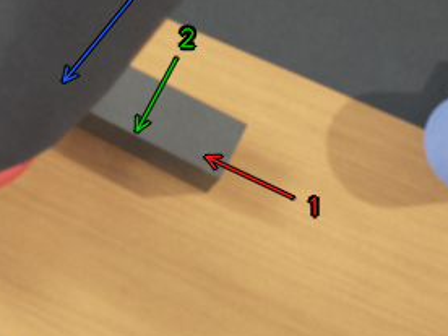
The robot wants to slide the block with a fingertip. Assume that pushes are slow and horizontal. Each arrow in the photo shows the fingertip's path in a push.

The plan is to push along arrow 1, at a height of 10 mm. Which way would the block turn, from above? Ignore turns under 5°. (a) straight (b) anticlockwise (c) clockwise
a
